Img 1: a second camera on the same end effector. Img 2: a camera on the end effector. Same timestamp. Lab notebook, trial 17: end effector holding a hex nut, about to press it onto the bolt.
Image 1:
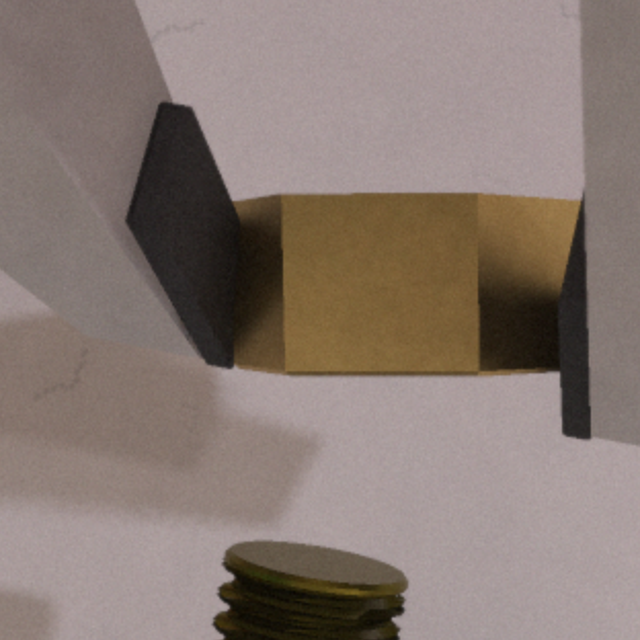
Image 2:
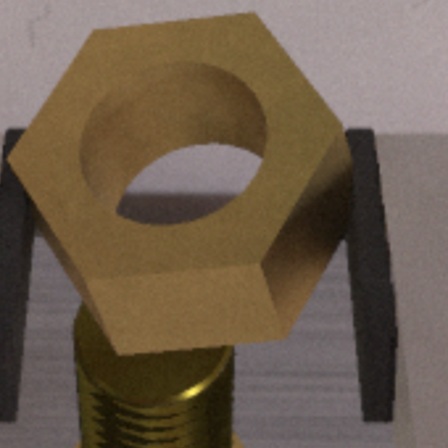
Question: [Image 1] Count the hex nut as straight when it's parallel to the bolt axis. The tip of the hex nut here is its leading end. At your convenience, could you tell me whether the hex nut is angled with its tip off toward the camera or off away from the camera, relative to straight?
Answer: Toward

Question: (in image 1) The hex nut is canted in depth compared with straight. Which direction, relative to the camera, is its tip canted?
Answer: Toward the camera

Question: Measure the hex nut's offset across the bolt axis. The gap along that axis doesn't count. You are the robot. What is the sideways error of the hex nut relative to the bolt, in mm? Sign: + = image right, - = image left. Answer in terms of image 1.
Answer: +3.6 mm

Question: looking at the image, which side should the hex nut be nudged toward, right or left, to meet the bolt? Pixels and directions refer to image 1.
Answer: left

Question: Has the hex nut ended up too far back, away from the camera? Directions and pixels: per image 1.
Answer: Yes

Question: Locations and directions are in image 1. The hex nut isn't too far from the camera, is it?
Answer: Yes, it is.

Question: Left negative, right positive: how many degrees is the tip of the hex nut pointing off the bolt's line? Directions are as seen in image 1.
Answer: 10.6°
